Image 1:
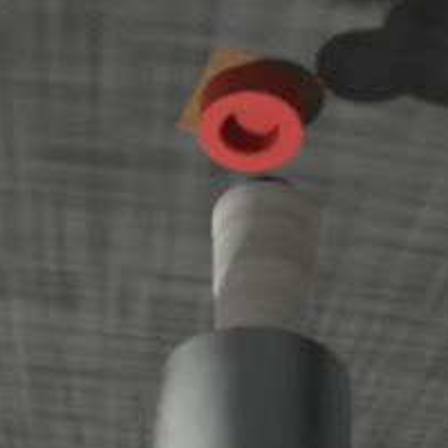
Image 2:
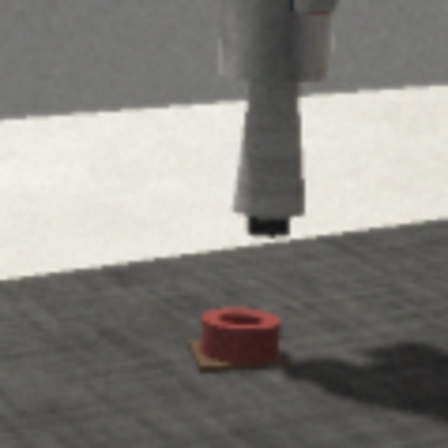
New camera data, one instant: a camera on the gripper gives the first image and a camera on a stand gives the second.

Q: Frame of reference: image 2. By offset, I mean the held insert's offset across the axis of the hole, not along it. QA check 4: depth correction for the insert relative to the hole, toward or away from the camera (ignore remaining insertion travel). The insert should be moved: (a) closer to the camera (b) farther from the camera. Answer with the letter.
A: b
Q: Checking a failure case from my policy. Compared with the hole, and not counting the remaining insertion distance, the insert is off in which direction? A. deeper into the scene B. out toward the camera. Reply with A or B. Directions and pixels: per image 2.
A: B
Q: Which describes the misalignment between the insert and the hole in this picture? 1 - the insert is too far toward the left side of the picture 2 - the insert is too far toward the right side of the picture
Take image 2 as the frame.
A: 2
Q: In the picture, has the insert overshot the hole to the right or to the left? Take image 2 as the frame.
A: It has overshot to the right.
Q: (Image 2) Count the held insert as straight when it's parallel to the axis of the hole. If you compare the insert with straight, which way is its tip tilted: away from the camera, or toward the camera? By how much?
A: Toward the camera, 2 degrees
